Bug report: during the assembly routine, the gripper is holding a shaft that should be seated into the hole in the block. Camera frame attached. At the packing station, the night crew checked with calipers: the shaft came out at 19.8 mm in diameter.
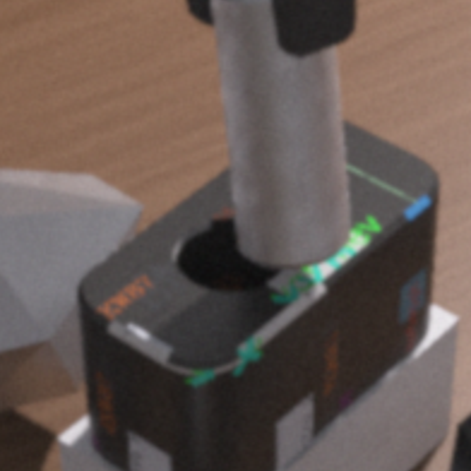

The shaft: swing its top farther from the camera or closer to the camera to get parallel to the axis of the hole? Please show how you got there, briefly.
If it were straight, the shaft would be seen about 49° from end-on
It's seen about 65° from end-on
Its top leans 65 - 49 = 16° farther from the camera, so its bottom points closer to the camera
Answer: closer
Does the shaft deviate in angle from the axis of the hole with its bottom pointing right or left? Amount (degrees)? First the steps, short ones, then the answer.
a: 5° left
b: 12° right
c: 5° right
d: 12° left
Bottom at (295, 249)
30 mm back along its center line: (280, 88)
If it were straight, that would be at (296, 112)
The difference has a component of 15.9 px left
At about 6.01 px/mm, that's 15.9 / 6.01 = 2.6 mm
Its top leans asin(2.6 / 30) = 5° that way, so its bottom points right
Answer: c
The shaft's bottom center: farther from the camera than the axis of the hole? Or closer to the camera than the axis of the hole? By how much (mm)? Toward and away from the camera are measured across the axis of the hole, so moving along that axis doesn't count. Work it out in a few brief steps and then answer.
Bottom at (295, 249), hole at (231, 254)
Gap along the axis ≈ 6.1 mm
Pushed straight in, it lands at (295, 275)
Its miss has a component of 22.0 px closer to the camera
Scale that way ≈ 3.74 px/mm
Offset = 22.0 / 3.74 = 5.9 mm
Answer: 5.9 mm closer
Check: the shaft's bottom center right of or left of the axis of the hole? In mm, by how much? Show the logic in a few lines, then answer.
Bottom at (295, 249), hole at (231, 254)
Gap along the axis ≈ 6.1 mm
Pushed straight in, it lands at (295, 275)
Its miss has a component of 64.4 px right
Scale that way ≈ 5.62 px/mm
Offset = 64.4 / 5.62 = 11.5 mm
Answer: 11.5 mm right
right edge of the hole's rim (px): (287, 253)
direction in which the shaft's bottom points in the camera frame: [0.10, 0.87, 0.47]
